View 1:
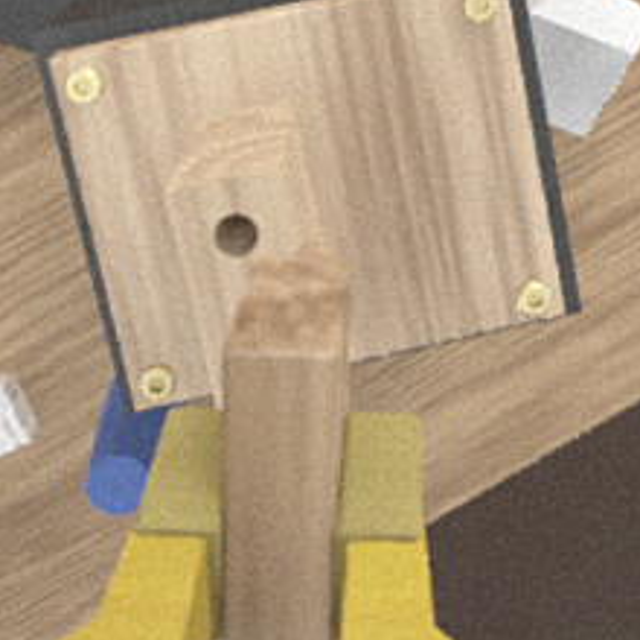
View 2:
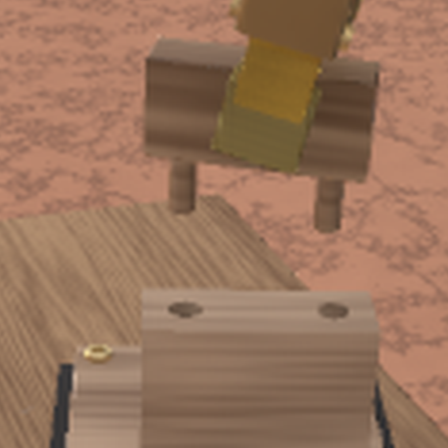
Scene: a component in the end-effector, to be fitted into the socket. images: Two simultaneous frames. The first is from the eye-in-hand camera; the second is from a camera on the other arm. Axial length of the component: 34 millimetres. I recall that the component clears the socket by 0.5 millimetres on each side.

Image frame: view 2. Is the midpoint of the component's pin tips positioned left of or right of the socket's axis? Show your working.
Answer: Leading end at (253, 219), socket at (259, 310)
Gap along the axis ≈ 15.4 mm
Pushed straight in, it lands at (250, 289)
Its miss has a component of 10.0 px left
Scale that way ≈ 5.09 px/mm
Offset = 10.0 / 5.09 = 2.0 mm
Answer: Left
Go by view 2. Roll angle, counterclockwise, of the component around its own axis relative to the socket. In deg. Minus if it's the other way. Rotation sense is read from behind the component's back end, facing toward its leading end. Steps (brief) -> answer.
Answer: Across its leading end, its midline runs from (168, 208) to (339, 230)
Matched to the socket, that would run from (166, 217) to (339, 221)
So it's rolled about 13° clockwise
Answer: -13
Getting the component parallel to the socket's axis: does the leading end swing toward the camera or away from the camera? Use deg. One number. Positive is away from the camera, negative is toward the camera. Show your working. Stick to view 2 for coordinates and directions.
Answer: If it were straight, the component would be seen about 66° from end-on
It's seen about 61° from end-on
Its back end leans 66 - 61 = 5° toward the camera, so its leading end points away from the camera
Answer: -5
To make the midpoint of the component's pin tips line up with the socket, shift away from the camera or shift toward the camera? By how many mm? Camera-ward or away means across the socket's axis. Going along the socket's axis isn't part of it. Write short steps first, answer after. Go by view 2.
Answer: View 2: leading end at (253, 219), socket at (259, 310)
View 1: leading end at (312, 362), socket at (257, 327)
Let g be the gap along the axis, d the offset away from view 2's camera, and s the offset to the right in view 2
s ≈ -2.0 mm
In view 2 it looks 17.6 mm out along the axis: 0.88 g + 0.47 d = 17.6
In view 1 it looks 7.8 mm across the axis (right is positive): 0.96 d + 0.27 s = 7.8
Solving: g = 15.4 mm, d = 8.7 mm
Answer: Toward, 8.7 mm
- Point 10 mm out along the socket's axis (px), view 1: (251, 364)
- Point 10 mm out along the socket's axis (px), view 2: (261, 264)
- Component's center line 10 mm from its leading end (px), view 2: (256, 173)
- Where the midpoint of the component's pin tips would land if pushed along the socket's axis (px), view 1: (315, 306)
